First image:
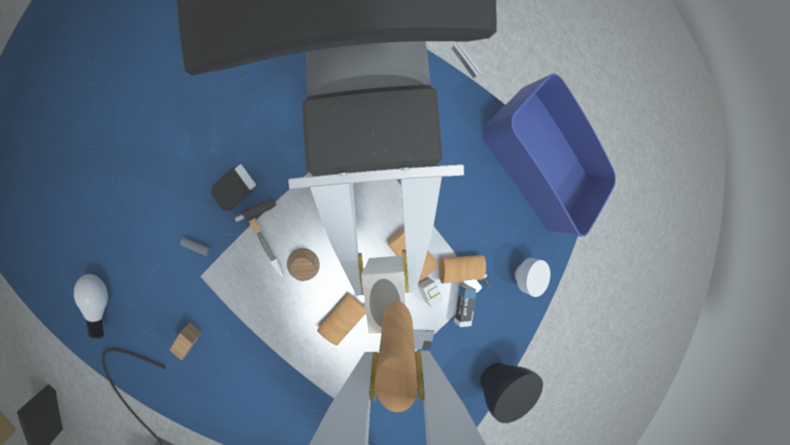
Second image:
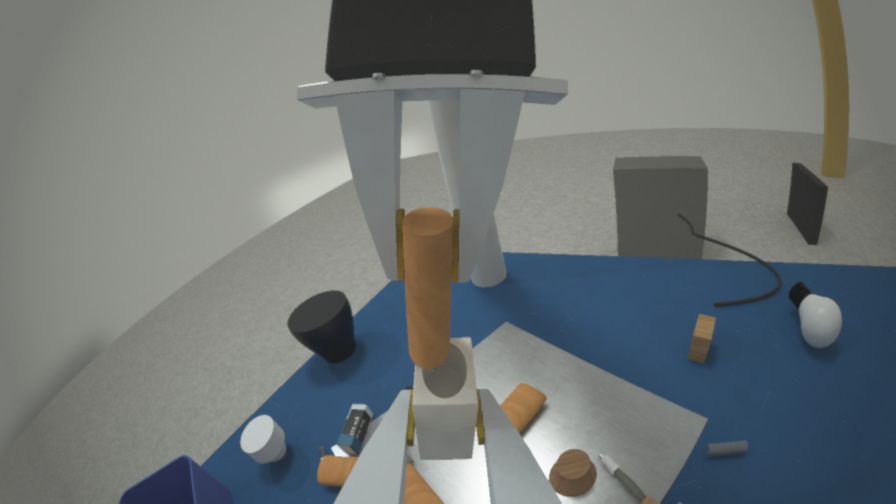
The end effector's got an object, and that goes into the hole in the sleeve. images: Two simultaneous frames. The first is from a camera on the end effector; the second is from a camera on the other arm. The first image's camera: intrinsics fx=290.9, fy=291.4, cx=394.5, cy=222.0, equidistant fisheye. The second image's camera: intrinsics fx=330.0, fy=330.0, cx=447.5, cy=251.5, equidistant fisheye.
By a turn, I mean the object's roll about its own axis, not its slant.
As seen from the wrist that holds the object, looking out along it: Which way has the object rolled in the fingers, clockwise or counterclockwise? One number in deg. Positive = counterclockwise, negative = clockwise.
3
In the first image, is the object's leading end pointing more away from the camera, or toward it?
Away
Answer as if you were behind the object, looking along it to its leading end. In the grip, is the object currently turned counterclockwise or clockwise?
Counterclockwise
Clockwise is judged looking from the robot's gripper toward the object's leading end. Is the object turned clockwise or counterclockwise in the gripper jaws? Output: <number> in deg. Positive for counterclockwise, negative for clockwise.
3
